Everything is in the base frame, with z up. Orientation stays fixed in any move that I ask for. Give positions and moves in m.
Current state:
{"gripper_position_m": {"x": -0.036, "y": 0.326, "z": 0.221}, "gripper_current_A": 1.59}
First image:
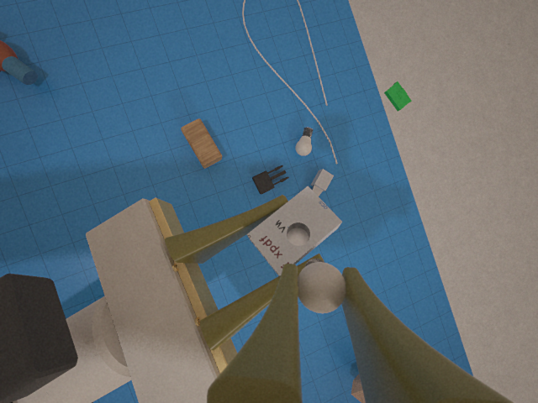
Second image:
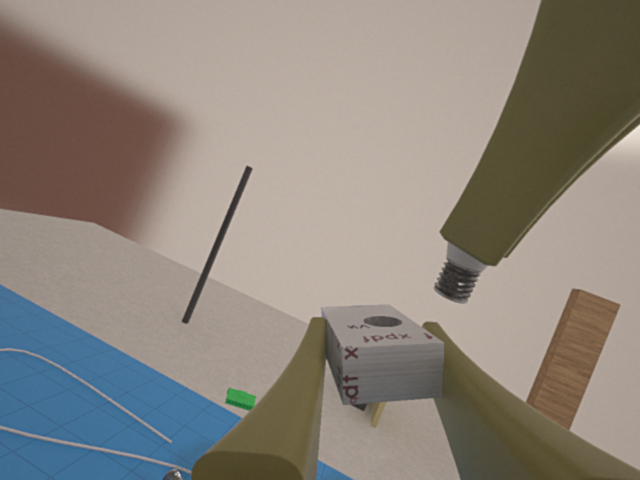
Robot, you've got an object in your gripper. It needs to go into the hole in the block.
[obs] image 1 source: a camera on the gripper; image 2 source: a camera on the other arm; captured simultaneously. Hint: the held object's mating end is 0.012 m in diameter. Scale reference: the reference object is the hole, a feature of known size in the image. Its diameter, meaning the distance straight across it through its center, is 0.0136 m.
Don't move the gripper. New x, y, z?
{"x": -0.036, "y": 0.326, "z": 0.221}
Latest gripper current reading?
1.59 A
